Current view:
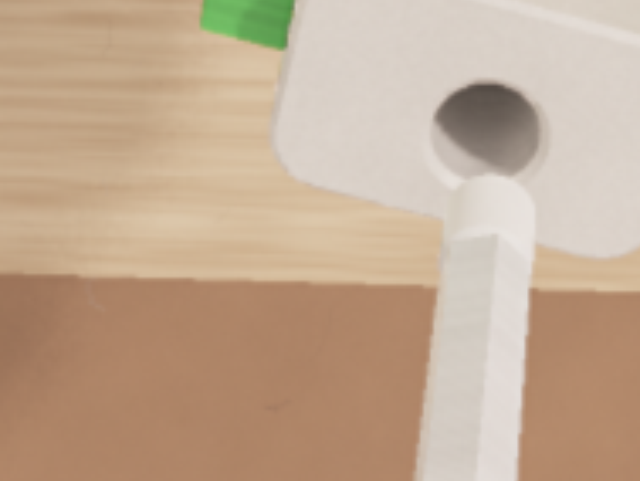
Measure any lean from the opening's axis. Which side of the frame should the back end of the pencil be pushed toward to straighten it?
Right
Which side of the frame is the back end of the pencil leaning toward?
Left
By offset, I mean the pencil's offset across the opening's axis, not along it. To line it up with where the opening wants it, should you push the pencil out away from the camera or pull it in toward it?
Push out
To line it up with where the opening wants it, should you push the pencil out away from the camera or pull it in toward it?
Push out
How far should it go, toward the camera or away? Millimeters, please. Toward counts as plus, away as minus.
-1.7 mm
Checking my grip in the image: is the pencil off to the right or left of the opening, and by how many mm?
Right, 0.8 mm
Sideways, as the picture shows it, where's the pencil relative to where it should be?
Too far right
